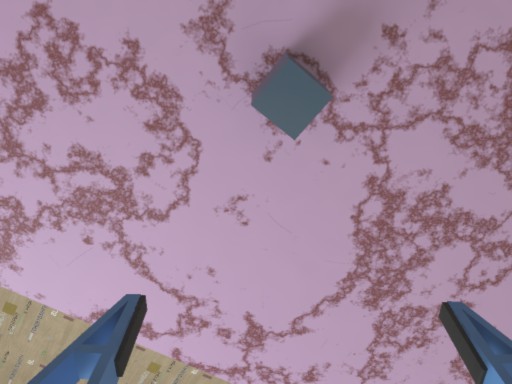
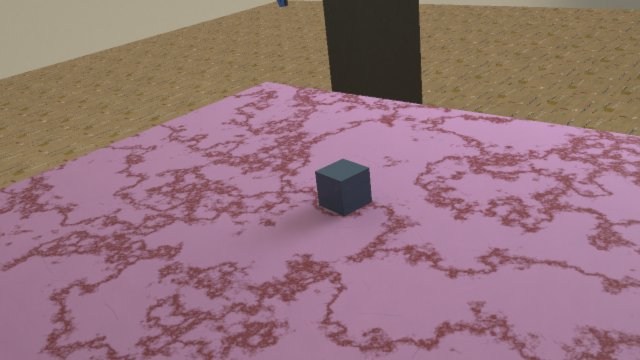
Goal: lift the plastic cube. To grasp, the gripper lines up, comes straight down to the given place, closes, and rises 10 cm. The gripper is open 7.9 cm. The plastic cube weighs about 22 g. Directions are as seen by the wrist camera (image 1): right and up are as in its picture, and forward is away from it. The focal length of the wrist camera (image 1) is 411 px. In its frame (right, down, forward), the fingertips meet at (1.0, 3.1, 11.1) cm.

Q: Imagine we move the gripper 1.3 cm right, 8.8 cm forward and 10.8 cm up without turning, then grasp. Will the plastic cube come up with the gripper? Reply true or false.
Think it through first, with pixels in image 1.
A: Open fingertips: (220, 30) and (384, 33)
Their height above the table: 2.2 cm
Way in: clear.
Between the pads: nothing. They close 0.9 cm to the side of it.
Answer: false
